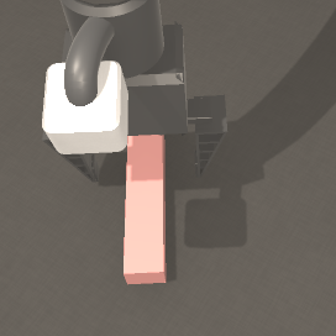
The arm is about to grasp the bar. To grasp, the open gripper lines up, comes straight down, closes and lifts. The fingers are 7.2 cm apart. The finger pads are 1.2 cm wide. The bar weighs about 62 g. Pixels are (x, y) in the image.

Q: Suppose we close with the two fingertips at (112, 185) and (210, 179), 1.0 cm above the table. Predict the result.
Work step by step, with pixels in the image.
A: Way in: clear.
The fingers overlap it by 1.0 cm from their tips.
Width at the pads: 2.6 cm
Once gripped, the pads press on it head-on.
Weight: about 62 g
Center of mass: (146, 191), 0.6 cm horizontally from the middle of where it's gripped
The pads can hold that.
Answer: It's held firmly, and lifts cleanly.
